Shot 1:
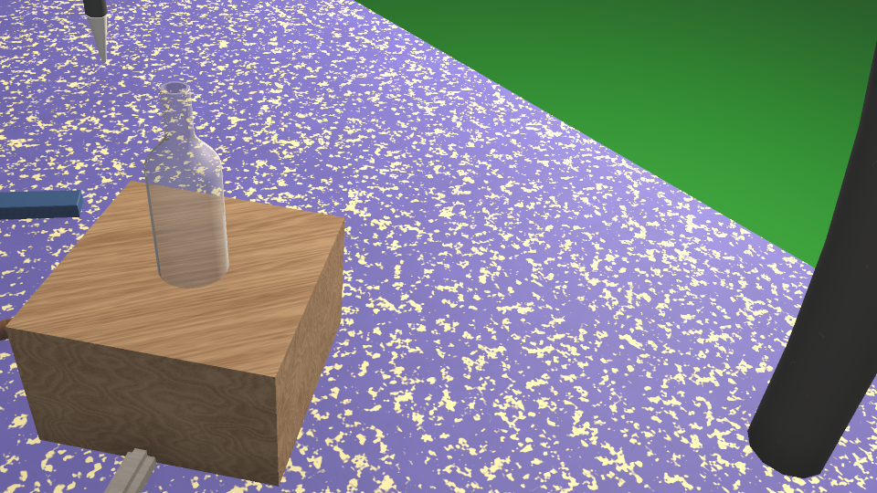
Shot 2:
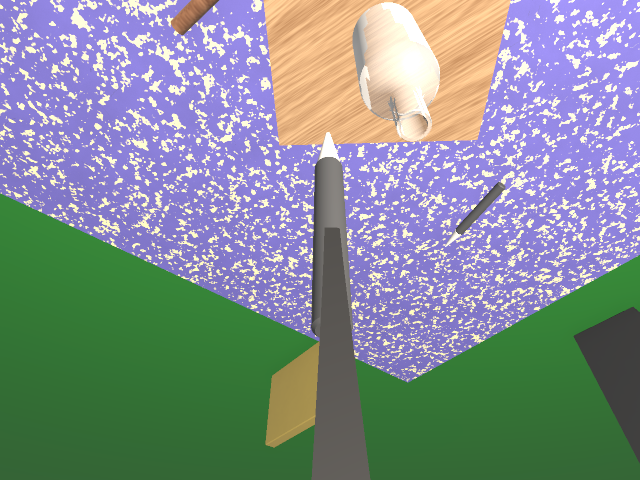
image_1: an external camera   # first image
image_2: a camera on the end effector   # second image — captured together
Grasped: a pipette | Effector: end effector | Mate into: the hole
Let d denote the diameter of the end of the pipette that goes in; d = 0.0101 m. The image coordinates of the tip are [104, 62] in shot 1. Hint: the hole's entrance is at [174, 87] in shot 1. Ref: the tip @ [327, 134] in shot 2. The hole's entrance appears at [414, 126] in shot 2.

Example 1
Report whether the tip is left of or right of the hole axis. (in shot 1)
Left
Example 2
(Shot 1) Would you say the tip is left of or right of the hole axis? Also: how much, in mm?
34.1 mm left
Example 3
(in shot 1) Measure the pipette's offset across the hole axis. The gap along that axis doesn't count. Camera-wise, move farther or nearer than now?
Nearer
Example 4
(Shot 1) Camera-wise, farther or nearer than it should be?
Farther
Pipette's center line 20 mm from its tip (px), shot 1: [98, 26]
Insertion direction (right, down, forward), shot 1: [-0.10, 0.79, 0.61]
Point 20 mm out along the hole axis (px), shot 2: [422, 148]
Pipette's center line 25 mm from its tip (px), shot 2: [328, 164]
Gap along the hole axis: 7.7 mm
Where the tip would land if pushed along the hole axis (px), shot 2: [327, 126]
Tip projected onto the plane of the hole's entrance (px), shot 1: [106, 75]
